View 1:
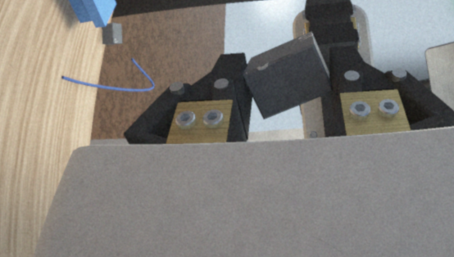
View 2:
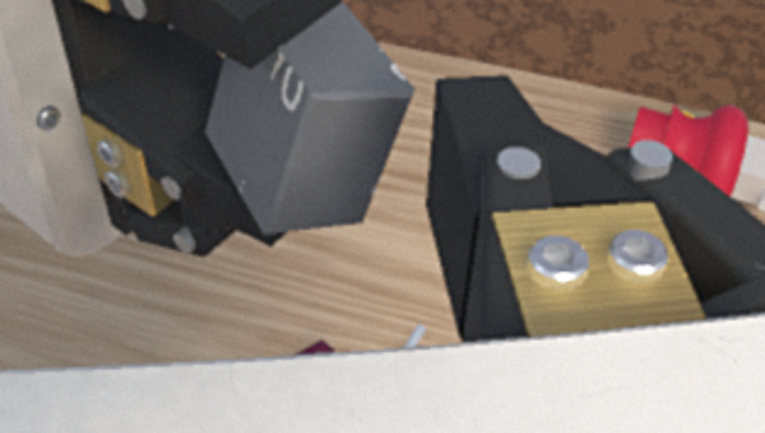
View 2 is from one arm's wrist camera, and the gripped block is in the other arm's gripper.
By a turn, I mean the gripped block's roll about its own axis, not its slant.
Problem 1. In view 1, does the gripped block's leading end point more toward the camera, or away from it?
Away

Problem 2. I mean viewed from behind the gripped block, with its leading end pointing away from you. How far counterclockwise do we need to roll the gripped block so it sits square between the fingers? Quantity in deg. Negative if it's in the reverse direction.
-20

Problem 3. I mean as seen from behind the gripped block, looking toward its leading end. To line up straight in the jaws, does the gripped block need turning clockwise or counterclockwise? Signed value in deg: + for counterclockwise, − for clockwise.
-20

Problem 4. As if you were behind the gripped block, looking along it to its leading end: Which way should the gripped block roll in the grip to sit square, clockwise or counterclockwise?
Clockwise
